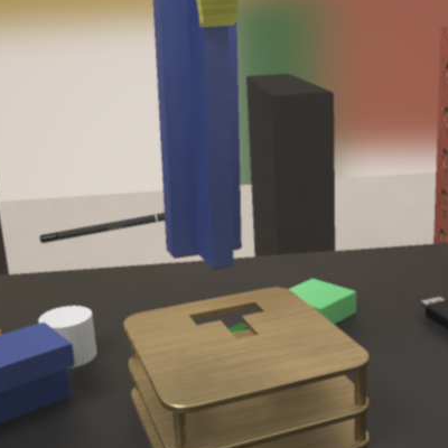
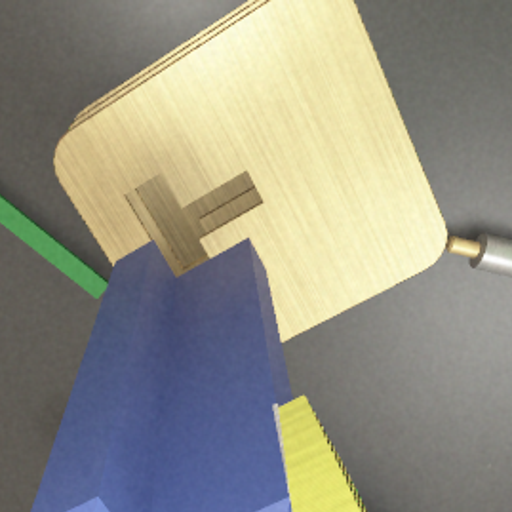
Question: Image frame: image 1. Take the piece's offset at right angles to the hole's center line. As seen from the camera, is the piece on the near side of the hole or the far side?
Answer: far
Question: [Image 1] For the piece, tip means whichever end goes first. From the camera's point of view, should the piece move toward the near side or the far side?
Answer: Toward the near side.
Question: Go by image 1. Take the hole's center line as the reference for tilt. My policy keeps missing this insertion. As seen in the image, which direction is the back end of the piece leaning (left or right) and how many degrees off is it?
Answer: Right, 2 degrees
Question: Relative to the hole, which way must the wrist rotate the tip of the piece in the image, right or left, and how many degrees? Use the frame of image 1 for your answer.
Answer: Right, 2 degrees
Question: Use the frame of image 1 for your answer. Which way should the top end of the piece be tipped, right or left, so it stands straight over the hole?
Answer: It should be tipped left.
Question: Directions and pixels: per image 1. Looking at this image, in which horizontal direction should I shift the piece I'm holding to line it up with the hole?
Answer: To the right.
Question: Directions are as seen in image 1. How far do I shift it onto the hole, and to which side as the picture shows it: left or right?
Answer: 9 mm to the right
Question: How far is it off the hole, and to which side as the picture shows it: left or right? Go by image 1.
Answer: 9 mm to the left
